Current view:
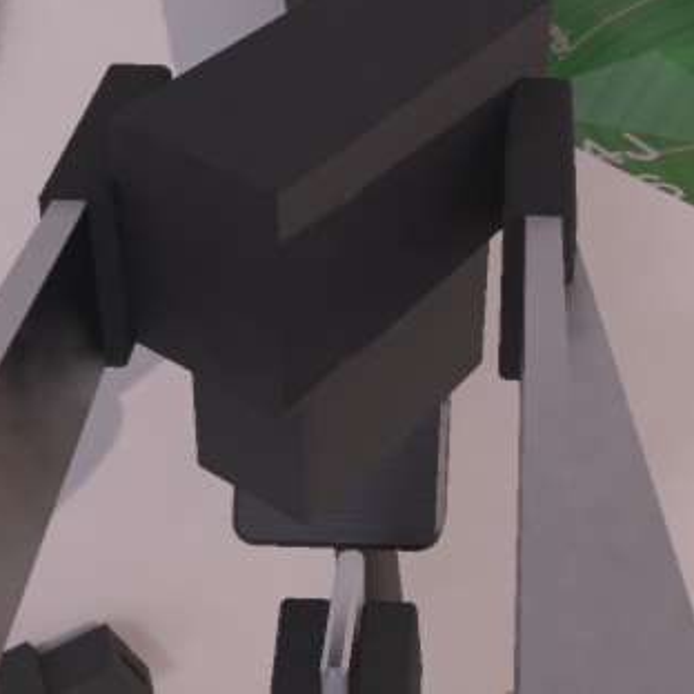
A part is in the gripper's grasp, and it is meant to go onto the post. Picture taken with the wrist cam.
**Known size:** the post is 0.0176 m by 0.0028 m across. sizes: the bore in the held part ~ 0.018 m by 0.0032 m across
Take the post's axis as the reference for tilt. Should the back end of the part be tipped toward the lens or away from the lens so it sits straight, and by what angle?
Away from the lens, 3.5°

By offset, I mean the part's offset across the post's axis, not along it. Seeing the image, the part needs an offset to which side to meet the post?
The left

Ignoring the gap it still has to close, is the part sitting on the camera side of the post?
No

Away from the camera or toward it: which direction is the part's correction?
Toward the camera.

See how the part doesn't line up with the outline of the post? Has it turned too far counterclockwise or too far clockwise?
clockwise

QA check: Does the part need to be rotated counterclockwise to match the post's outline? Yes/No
Yes

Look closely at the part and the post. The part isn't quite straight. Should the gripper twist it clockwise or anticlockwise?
anticlockwise

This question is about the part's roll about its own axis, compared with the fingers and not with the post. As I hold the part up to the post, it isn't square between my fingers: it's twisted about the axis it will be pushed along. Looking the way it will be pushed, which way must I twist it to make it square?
Counterclockwise

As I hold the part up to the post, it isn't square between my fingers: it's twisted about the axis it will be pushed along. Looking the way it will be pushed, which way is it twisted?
Clockwise

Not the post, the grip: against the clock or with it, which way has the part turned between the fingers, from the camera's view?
with
